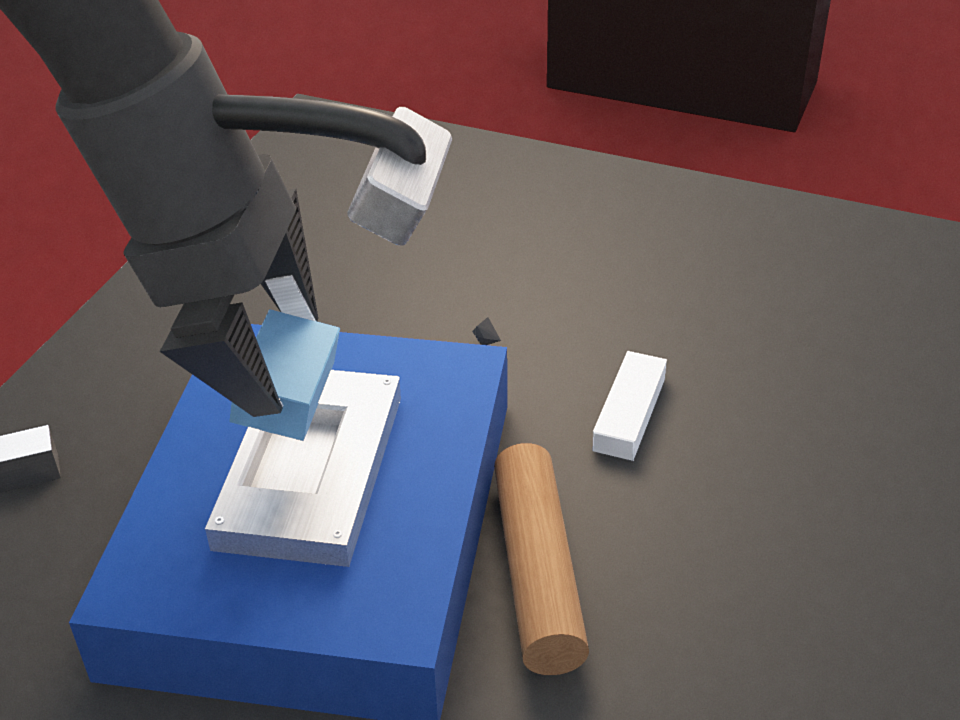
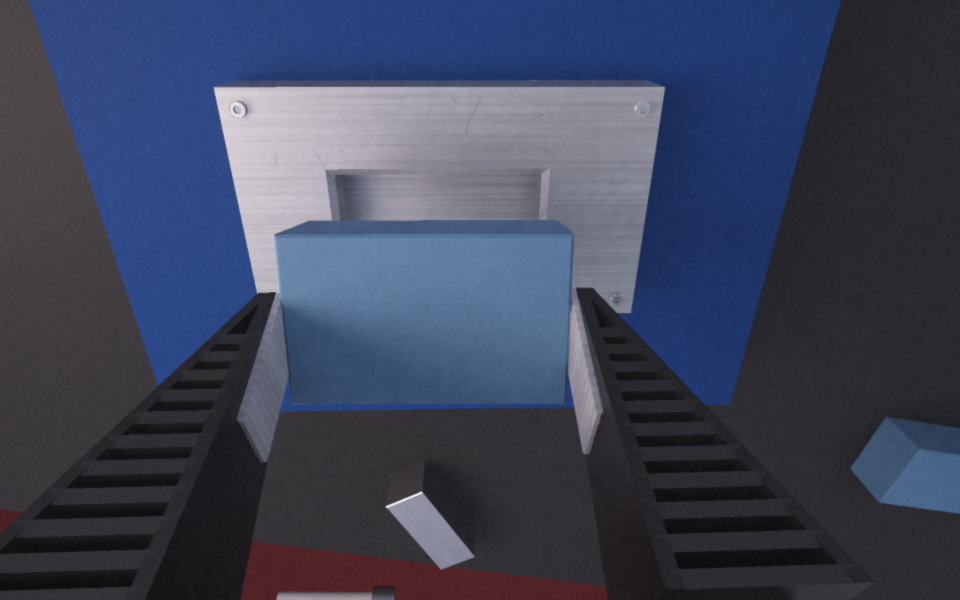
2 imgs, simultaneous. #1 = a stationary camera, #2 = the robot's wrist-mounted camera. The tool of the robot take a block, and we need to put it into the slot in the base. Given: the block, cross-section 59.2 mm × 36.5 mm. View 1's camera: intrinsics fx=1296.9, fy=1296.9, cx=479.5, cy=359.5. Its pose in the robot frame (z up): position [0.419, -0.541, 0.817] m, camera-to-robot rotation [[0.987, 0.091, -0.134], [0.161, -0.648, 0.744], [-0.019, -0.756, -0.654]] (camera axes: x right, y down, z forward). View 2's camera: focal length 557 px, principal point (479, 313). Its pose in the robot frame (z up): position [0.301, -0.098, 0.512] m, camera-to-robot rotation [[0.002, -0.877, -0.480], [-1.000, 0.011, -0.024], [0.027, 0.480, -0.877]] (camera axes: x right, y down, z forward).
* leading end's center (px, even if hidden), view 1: (283, 392)
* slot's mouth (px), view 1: (294, 444)
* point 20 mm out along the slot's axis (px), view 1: (289, 416)
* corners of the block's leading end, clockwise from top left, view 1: (265, 346), (332, 364), (302, 441), (231, 422)
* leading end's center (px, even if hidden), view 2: (435, 293)
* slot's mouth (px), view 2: (440, 237)
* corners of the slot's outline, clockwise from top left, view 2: (333, 176), (542, 175), (535, 291), (347, 293)
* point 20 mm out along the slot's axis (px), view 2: (437, 263)
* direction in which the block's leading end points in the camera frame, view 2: [0.00, -0.28, 0.96]
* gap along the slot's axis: 0.0357 m
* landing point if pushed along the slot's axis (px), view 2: (440, 241)
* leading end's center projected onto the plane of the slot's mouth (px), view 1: (291, 444)

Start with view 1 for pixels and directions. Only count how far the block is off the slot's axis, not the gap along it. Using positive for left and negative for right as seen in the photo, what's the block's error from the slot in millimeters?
+1.2 mm

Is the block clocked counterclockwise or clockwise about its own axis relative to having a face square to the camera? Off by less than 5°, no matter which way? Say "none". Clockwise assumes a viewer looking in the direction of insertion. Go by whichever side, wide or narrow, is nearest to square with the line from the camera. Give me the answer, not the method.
clockwise

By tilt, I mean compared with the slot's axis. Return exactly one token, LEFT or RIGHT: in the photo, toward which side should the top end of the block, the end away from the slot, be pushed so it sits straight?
LEFT

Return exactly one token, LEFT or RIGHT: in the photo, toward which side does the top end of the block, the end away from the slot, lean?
RIGHT

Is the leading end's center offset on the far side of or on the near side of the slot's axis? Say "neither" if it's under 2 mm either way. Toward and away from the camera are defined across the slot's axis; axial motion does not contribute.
neither

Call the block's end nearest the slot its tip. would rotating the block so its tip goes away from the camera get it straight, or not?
no
